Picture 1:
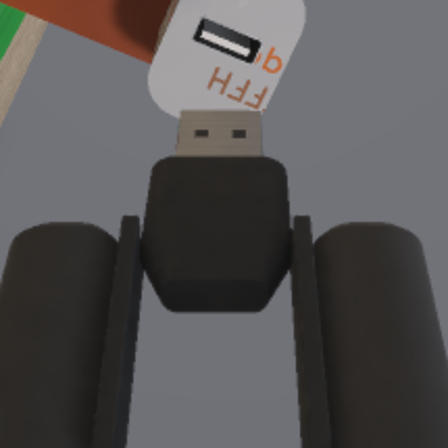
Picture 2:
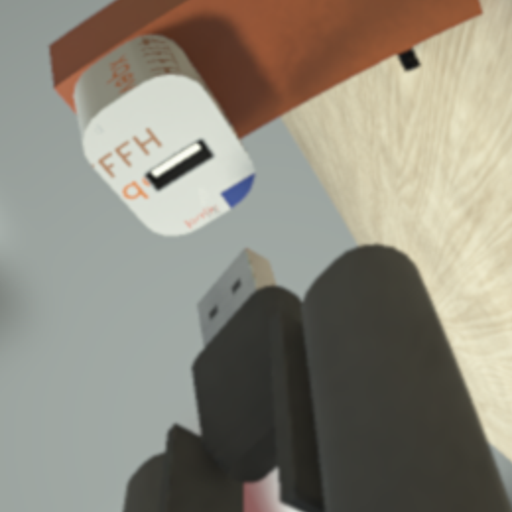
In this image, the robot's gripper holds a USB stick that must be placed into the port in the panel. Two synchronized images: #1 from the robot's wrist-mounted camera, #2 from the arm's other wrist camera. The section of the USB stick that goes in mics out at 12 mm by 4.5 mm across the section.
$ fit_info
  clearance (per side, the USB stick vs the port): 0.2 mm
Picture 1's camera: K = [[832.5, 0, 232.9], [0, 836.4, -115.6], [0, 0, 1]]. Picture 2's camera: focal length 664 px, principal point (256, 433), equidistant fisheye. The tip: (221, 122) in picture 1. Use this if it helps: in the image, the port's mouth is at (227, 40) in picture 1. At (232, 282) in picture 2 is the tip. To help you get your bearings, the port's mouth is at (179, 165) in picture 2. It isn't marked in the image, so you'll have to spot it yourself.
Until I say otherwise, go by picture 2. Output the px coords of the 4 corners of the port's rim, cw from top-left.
(143, 174), (201, 138), (214, 156), (157, 191)
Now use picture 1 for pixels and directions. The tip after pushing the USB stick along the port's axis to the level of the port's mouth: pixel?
(223, 39)
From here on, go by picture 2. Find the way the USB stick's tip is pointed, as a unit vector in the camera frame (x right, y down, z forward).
[-0.16, -0.75, 0.65]
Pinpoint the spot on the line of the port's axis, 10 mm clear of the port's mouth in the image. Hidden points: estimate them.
(191, 195)
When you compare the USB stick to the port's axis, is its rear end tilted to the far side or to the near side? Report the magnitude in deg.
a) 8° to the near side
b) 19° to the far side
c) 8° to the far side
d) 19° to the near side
a
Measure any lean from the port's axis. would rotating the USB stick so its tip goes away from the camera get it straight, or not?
no
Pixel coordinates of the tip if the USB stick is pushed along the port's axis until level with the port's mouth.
(183, 163)
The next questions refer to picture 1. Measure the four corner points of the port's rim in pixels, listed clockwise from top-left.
(202, 16), (262, 42), (252, 64), (191, 39)
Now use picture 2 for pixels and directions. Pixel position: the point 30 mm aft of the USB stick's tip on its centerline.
(268, 439)
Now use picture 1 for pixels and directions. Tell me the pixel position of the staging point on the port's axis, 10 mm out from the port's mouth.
(226, 61)
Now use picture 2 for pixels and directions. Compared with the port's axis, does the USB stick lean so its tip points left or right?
Right
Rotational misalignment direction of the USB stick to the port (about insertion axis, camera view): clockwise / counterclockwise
counterclockwise
